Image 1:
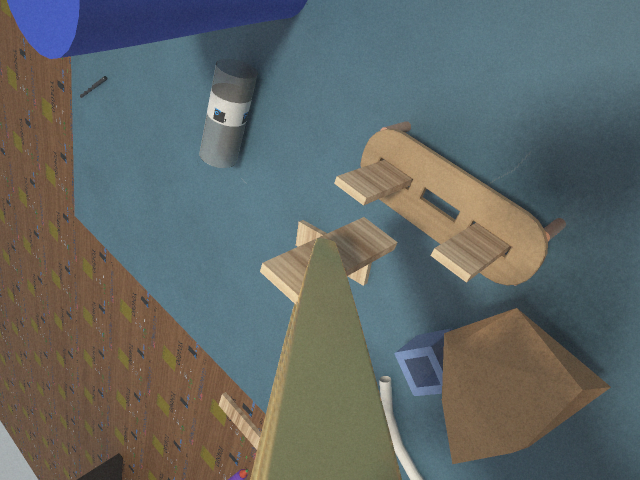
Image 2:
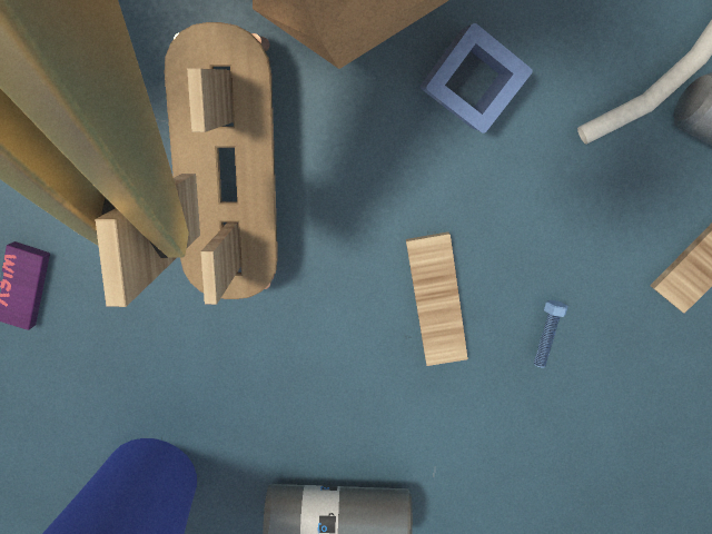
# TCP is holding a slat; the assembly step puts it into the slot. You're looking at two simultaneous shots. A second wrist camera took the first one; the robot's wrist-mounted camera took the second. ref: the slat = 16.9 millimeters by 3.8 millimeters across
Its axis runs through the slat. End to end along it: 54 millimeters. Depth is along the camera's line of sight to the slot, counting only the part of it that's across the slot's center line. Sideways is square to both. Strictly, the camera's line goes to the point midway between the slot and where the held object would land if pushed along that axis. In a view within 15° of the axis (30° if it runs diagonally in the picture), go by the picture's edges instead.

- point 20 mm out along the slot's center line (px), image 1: (414,217)
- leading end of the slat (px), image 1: (379,233)
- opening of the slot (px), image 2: (226,175)
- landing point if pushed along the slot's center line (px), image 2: (226,178)
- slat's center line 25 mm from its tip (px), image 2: (161,226)
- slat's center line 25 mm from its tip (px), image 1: (337,254)
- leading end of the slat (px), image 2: (191,204)
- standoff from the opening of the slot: 44 mm
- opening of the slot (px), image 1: (438,205)
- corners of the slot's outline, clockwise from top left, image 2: (216,147), (234,147), (237,203), (219,203)
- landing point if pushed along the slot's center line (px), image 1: (437,203)
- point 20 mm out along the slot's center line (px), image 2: (212,186)
